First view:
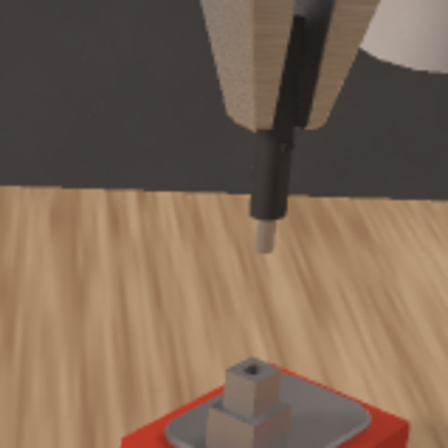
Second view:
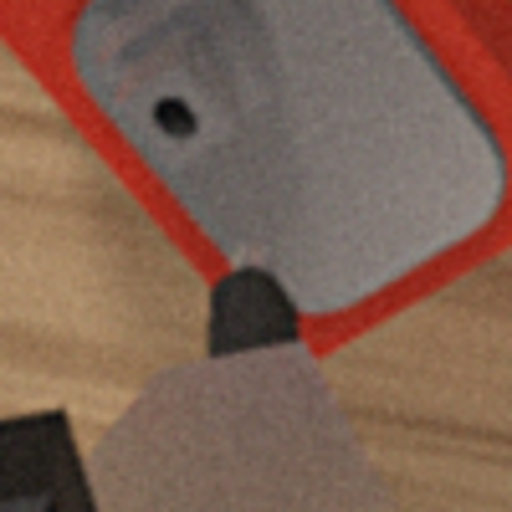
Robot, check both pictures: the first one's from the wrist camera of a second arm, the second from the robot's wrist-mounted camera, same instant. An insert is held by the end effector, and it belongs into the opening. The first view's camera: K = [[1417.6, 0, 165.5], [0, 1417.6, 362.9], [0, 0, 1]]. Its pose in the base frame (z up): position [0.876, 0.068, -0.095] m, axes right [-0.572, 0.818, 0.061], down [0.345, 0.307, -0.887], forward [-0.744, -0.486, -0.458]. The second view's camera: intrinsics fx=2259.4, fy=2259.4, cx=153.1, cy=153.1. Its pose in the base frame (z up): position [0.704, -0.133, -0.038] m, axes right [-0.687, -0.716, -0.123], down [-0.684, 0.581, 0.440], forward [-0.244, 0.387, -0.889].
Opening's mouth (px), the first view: (254, 369)
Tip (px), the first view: (264, 251)
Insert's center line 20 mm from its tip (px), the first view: (273, 153)
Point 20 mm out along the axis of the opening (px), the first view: (263, 278)
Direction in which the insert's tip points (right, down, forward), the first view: [-0.06, 0.92, 0.39]
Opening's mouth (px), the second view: (175, 119)
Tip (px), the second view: (255, 261)
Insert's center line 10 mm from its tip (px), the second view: (254, 324)
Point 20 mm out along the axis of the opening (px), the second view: (148, 219)
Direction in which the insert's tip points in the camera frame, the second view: [0.05, -0.46, 0.89]
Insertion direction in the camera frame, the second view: [0.12, -0.44, 0.89]
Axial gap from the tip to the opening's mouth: 22 mm
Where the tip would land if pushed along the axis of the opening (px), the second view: (274, 148)
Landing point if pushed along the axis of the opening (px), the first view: (254, 348)
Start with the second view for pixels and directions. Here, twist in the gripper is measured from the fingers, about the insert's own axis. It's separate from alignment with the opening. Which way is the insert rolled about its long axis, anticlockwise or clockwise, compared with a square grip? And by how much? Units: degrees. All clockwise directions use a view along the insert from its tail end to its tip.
Unclear from this view: somewhere between 14° anticlockwise and 44° anticlockwise. I'd look again from closer, or from another side.
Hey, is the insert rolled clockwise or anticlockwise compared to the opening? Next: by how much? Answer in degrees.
Can't tell exactly from this view: somewhere between 23° clockwise and 7° anticlockwise. A closer look or another angle would help.
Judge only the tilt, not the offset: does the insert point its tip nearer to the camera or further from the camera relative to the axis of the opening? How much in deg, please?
0°
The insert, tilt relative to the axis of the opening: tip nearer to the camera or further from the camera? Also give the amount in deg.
0°
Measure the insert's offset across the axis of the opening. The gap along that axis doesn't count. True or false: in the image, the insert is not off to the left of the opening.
True
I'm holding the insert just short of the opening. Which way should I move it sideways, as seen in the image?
Left.
